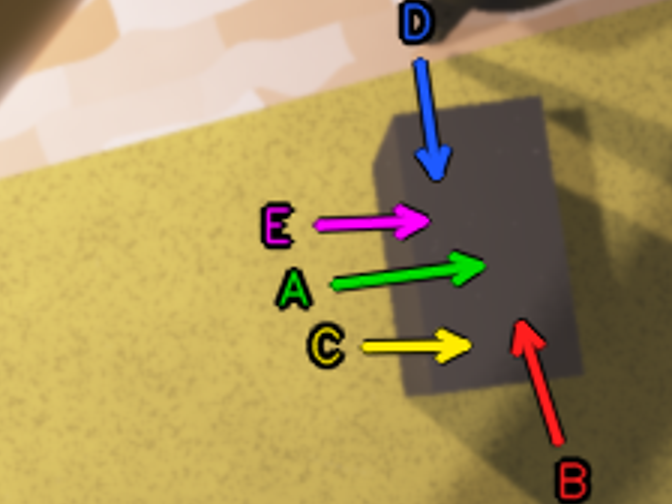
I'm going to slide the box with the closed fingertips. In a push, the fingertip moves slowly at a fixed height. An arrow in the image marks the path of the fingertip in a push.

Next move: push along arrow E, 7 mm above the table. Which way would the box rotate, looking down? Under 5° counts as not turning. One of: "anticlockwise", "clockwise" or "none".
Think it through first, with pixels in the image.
The push goes from [319, 225] to [423, 220].
In the image, it goes mostly right.
The center of mass is at [466, 259]. Projected to the push's height, it's at [452, 269].
The push's line passes above the center of mass.
Pushing right, above the center of mass, turns it clockwise.
Answer: clockwise
